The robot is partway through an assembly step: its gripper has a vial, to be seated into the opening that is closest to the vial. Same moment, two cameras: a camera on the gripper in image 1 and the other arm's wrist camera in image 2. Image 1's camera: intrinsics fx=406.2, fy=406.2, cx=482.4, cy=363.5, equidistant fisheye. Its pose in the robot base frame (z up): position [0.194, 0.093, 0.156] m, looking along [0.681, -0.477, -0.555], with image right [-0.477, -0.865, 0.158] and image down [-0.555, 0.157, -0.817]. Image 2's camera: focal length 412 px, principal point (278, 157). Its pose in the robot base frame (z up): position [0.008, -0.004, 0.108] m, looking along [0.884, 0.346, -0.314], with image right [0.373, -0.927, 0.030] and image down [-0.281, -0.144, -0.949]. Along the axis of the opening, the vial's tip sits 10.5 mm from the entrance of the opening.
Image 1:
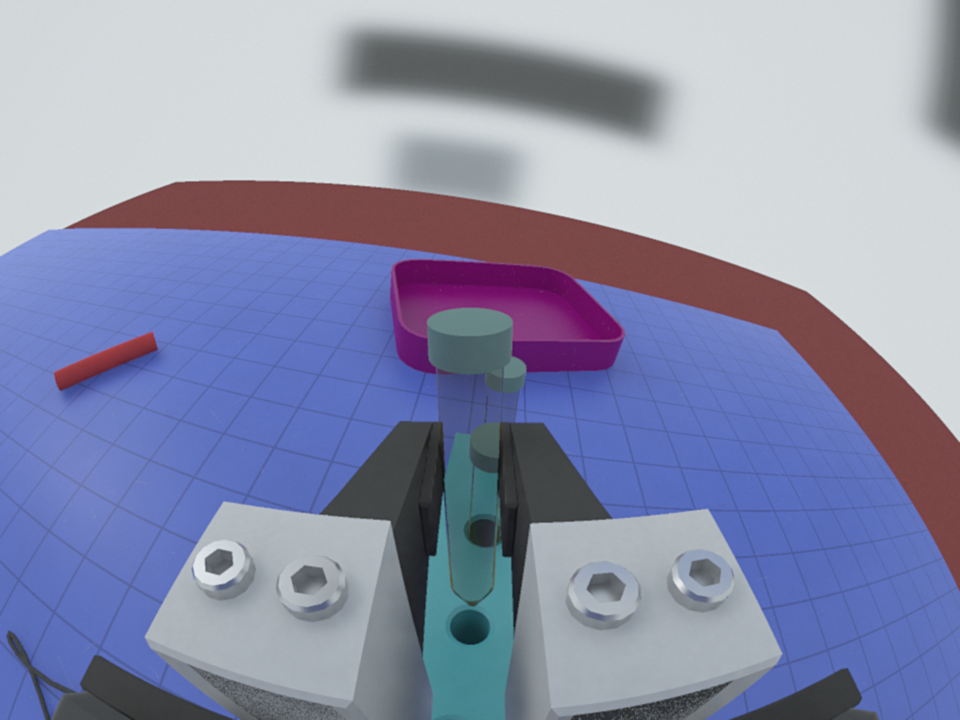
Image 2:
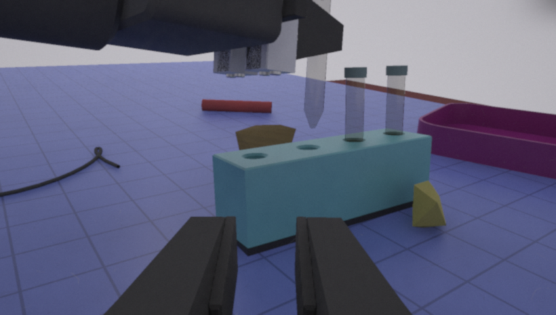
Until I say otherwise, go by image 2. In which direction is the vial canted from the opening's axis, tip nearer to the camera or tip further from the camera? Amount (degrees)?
Nearer, 8°
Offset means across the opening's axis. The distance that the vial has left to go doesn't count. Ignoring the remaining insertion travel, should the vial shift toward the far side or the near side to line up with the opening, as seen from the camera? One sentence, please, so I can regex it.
It should shift toward the near side.
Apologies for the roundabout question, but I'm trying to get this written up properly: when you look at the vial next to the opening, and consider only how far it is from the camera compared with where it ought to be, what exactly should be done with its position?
Move it closer to the camera
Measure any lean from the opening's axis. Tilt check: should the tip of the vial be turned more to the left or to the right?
right
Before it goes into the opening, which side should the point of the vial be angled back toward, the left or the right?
It should be angled back toward the right.
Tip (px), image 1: (472, 602)
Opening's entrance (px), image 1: (470, 625)
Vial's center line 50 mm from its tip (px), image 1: (470, 460)
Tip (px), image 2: (312, 128)
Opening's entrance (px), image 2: (308, 147)
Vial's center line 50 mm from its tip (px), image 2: (318, 36)
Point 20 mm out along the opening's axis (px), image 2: (308, 111)
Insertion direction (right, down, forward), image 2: [0.02, 0.97, 0.23]
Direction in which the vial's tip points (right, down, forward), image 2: [-0.06, 0.99, 0.11]
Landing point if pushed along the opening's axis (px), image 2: (312, 146)
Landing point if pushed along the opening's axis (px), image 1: (471, 615)
